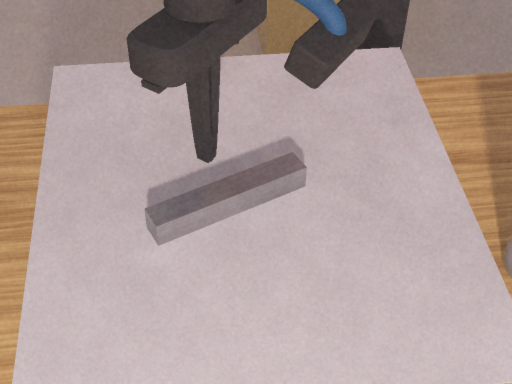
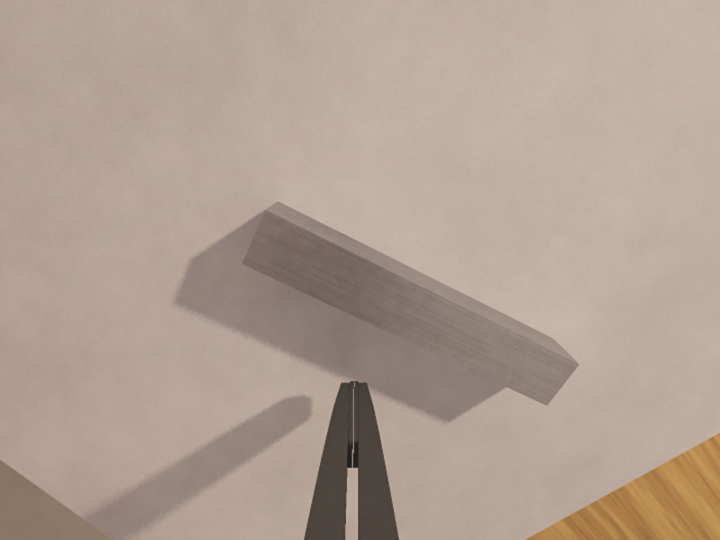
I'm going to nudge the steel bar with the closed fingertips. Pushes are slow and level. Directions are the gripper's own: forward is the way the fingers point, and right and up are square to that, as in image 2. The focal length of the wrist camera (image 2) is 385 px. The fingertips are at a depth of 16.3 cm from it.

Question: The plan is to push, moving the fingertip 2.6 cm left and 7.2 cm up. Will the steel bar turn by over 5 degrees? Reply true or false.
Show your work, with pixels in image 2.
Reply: The push goes from (353, 392) to (286, 222).
In image 2, it goes mostly up.
The center of mass is at (414, 305).
The push's line passes left of the center of mass.
Pushing up, left of the center of mass, turns it clockwise.
Answer: true
